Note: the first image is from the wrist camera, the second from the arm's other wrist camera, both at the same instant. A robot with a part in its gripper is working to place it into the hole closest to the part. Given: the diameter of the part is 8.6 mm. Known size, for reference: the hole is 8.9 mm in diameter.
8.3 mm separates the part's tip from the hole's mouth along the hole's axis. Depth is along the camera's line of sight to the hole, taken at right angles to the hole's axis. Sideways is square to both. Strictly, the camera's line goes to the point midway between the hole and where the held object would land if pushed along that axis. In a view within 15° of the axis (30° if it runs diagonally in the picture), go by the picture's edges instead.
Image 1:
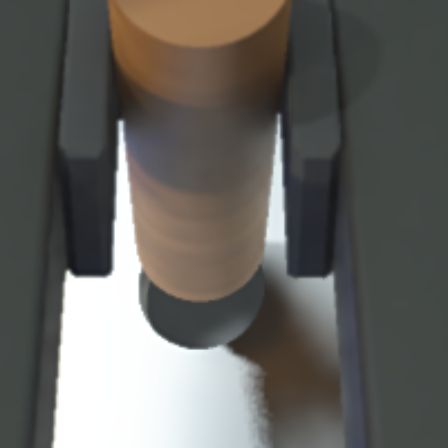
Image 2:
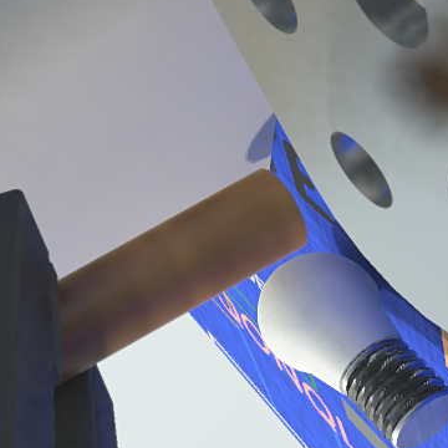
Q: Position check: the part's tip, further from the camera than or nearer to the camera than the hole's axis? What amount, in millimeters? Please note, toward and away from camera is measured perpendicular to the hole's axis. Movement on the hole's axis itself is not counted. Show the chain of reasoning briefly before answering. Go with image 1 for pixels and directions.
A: Image 1: tip at (200, 237), hole at (200, 285)
Image 2: tip at (280, 208), hole at (360, 170)
Let g be the gap along the axis, d the offset away from image 1's camera, and s the offset to the right in image 1
s ≈ 1.5 mm
In image 1 it looks 2.8 mm out along the axis: 0.31 g + 0.95 d - 0.02 s = 2.8
In image 2 it looks 7.8 mm out along the axis: 0.95 g + 0.3 d - 0.1 s = 7.8
Solving: g = 8.3 mm, d = 0.3 mm
So: 0.3 mm further
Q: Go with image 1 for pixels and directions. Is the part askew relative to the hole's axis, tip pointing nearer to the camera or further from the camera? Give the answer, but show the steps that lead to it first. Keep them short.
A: Tip at (200, 237)
30 mm back along its center line: (200, 57)
If it were straight, that would be at (111, 59)
The difference has a component of 36.6 px nearer to the camera
At about 17.99 px/mm, that's 36.6 / 17.99 = 2.0 mm
Its rear end leans asin(2.0 / 30) = 4° that way, so its tip points further from the camera
So: further
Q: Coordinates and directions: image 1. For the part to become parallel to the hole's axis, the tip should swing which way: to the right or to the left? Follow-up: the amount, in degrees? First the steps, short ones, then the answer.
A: Tip at (200, 237)
30 mm back along its center line: (200, 57)
If it were straight, that would be at (111, 59)
The difference has a component of 79.0 px to the right
At about 19.85 px/mm, that's 79.0 / 19.85 = 4.0 mm
Its rear end leans asin(4.0 / 30) = 8° that way, so its tip points to the left
So: 8 degrees right
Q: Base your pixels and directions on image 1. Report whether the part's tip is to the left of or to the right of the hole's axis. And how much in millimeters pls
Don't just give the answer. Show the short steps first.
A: Tip at (200, 237), hole at (200, 285)
Gap along the axis ≈ 8.3 mm
Pushed straight in, it lands at (218, 272)
Its miss has a component of 21.3 px to the right
Scale that way ≈ 14.48 px/mm
Offset = 21.3 / 14.48 = 1.5 mm
So: 1.5 mm right
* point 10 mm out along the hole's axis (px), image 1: (177, 243)
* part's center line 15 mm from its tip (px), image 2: (145, 283)
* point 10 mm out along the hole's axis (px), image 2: (275, 231)
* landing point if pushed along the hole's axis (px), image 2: (352, 157)
